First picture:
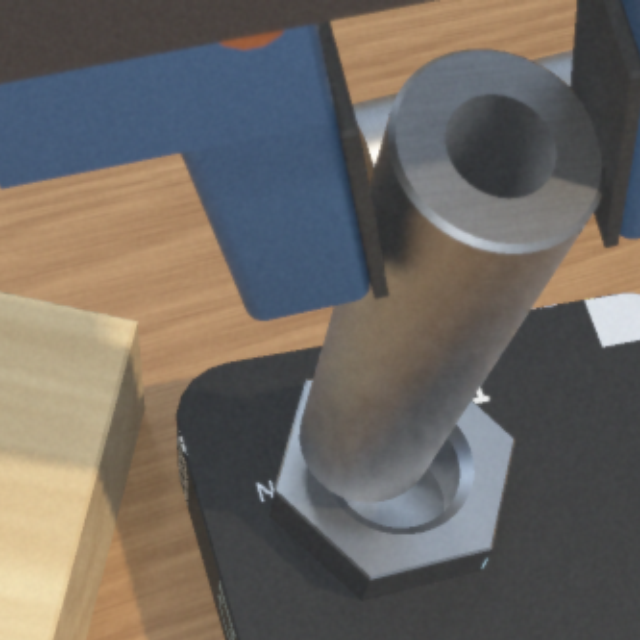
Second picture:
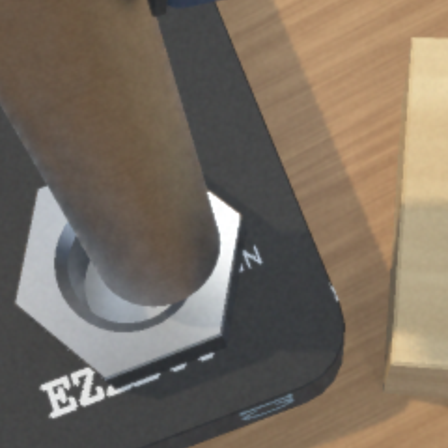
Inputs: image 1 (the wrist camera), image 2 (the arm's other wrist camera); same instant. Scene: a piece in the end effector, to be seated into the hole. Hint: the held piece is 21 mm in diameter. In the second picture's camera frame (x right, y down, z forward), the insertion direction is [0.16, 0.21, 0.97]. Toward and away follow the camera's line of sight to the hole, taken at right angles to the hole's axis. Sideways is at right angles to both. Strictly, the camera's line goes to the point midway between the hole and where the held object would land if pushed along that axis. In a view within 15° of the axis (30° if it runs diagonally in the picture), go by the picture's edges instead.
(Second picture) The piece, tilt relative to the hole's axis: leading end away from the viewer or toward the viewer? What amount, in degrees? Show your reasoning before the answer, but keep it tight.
If it were straight, the piece would be seen about 17° from end-on
It's seen about 24° from end-on
Its back end leans 24 - 17 = 7° away from the viewer, so its leading end points toward the viewer
=> 7° toward
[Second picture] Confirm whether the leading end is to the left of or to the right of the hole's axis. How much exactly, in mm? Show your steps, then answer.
Leading end at (156, 246), hole at (126, 259)
Gap along the axis ≈ 8.0 mm
Pushed straight in, it lands at (163, 258)
Its miss has a component of 32.2 px to the right
Scale that way ≈ 5.9 px/mm
Offset = 32.2 / 5.9 = 5.5 mm
=> 5.5 mm right
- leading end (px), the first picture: (366, 438)
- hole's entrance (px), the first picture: (399, 463)
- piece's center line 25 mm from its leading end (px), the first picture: (391, 383)
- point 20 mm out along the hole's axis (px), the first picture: (418, 409)
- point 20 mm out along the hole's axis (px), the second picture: (106, 227)
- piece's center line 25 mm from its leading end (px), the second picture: (128, 180)
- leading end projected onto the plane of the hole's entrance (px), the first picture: (360, 459)
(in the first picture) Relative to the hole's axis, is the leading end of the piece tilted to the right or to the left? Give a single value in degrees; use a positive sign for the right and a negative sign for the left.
-3
